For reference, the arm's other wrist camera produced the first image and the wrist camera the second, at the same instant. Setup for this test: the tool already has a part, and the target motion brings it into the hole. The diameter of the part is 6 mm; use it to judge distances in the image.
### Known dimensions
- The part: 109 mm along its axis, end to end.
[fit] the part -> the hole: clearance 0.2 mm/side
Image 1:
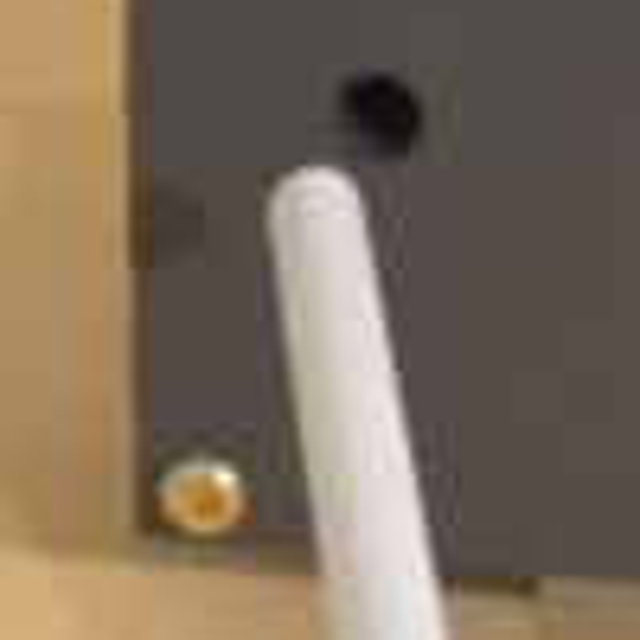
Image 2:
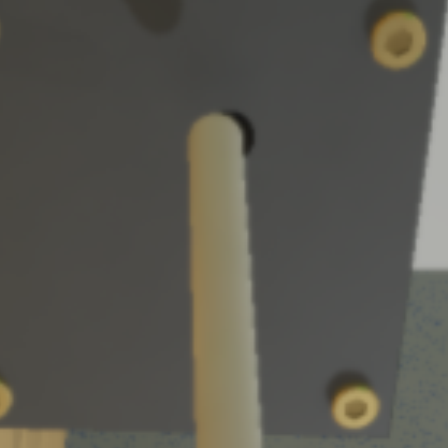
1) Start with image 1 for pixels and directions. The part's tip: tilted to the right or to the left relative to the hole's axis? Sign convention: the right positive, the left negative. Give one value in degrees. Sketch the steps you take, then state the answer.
Tip at (314, 211)
30 mm back along its center line: (355, 452)
If it were straight, that would be at (255, 452)
The difference has a component of 97.2 px to the right
At about 17.03 px/mm, that's 97.2 / 17.03 = 5.7 mm
Its back end leans asin(5.7 / 30) = 11° that way, so its tip points to the left
So: -11
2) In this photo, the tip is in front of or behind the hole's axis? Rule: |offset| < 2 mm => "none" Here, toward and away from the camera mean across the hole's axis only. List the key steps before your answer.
Image 1: tip at (314, 211), hole at (377, 118)
Image 2: tip at (215, 139), hole at (228, 137)
Let g be the gap along the axis, d the offset away from image 1's camera, and s the offset to the right in image 1
s ≈ -2.7 mm
In image 1 it looks 6.6 mm out along the axis: 0.43 g + 0.9 d + 0.01 s = 6.6
In image 2 it looks 0.0 mm out along the axis: 0.32 g - 0.31 d + 0.9 s = 0.0
Solving: g = 10.1 mm, d = 2.6 mm
So: Behind
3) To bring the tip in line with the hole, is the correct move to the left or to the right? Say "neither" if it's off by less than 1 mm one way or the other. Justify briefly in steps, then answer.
Tip at (314, 211), hole at (377, 118)
Gap along the axis ≈ 9.9 mm
Pushed straight in, it lands at (331, 143)
Its miss has a component of 39.8 px to the left
Scale that way ≈ 14.61 px/mm
Offset = 39.8 / 14.61 = 2.7 mm
So: Right
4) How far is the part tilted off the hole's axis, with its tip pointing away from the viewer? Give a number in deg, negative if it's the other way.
3
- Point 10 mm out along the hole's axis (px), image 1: (362, 186)
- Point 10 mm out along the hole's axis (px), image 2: (231, 167)
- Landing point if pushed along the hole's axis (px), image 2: (213, 110)
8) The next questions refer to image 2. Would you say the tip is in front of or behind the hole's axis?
In front
